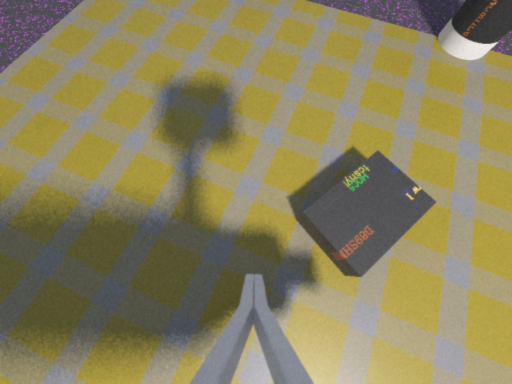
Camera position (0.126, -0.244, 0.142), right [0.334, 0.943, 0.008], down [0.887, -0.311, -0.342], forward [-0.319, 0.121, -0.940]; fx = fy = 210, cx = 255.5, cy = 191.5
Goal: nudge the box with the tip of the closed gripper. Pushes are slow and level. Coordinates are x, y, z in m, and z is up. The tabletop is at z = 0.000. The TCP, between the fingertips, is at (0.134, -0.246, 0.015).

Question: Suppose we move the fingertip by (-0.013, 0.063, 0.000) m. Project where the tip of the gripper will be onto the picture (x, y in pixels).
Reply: (343, 223)

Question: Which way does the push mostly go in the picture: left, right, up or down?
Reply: right

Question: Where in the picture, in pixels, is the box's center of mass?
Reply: (361, 211)

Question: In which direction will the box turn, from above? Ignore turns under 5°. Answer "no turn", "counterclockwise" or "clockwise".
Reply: no turn
